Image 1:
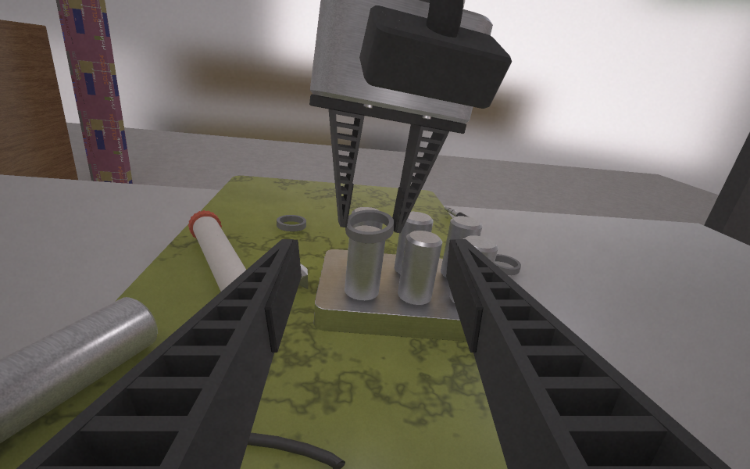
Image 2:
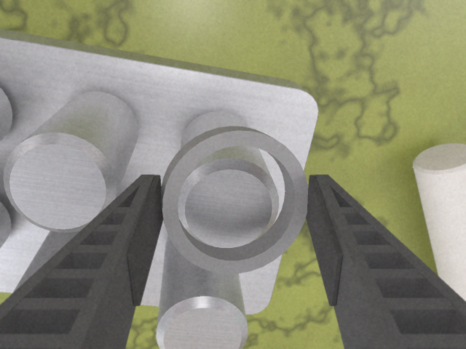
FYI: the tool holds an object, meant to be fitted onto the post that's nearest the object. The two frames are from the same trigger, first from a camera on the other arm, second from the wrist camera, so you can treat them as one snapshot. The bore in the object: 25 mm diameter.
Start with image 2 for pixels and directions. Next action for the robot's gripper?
Swing the object's rear end 9° left and 6° to the far side, pivoting on its leading end. Shift the object 1.1 mm left and 5.0 mm to the far side. Then push it straight on.
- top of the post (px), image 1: (368, 231)
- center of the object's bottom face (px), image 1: (369, 230)
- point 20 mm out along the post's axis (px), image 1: (371, 203)
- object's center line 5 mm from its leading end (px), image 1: (369, 223)
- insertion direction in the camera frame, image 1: [-0.11, 0.91, 0.40]
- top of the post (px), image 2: (228, 210)
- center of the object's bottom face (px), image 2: (231, 195)
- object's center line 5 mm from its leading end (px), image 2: (236, 202)
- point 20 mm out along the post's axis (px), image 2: (237, 257)
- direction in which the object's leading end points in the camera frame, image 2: [-0.23, -0.24, 0.94]
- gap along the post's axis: 3.0 mm
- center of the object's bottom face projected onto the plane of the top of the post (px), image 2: (230, 190)
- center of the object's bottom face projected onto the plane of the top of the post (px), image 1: (369, 234)
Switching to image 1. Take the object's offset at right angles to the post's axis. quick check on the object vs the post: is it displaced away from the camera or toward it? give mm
toward the camera, 5.0 mm
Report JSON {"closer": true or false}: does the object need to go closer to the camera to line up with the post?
{"closer": false}
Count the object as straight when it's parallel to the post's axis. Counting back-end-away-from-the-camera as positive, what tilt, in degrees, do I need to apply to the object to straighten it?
9 degrees
